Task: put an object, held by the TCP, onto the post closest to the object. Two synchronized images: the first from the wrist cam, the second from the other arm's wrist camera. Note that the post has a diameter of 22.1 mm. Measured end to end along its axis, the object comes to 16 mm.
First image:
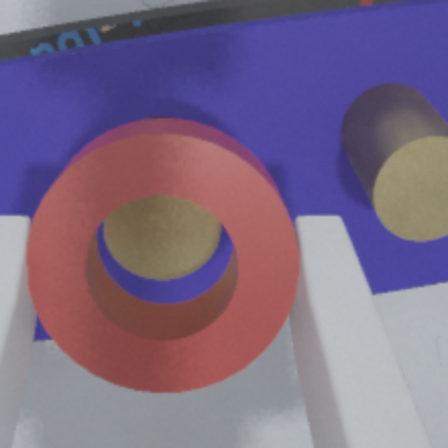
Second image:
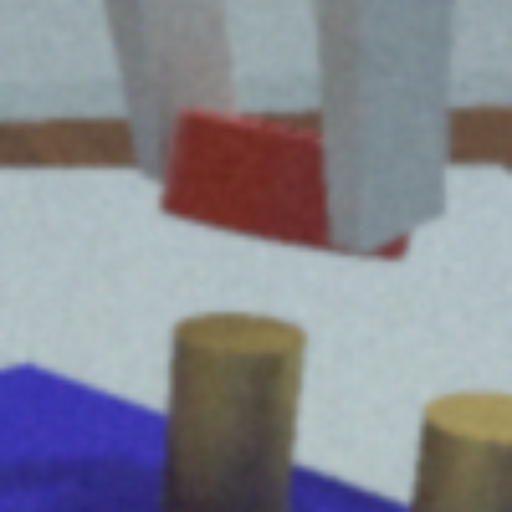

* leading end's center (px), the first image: (165, 239)
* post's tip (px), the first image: (162, 229)
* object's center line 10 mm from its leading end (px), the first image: (163, 258)
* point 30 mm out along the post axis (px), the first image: (162, 320)
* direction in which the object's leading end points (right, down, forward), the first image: [0.04, -0.22, 0.97]
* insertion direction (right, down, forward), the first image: [0.00, -0.42, 0.91]
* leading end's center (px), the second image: (281, 233)
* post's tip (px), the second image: (239, 332)
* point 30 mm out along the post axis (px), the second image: (256, 147)
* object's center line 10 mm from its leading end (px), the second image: (295, 170)
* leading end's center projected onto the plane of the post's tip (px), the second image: (271, 327)
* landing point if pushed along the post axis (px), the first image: (164, 198)

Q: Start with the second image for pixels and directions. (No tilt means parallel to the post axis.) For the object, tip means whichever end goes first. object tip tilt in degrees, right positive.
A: -8

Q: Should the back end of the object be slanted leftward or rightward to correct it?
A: It should be slanted leftward.

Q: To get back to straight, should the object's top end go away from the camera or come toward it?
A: Toward

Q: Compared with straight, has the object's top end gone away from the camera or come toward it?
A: Away

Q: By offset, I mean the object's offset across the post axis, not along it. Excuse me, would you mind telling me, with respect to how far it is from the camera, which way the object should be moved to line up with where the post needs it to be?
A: Nearer the camera

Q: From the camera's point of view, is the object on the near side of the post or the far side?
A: The far side.
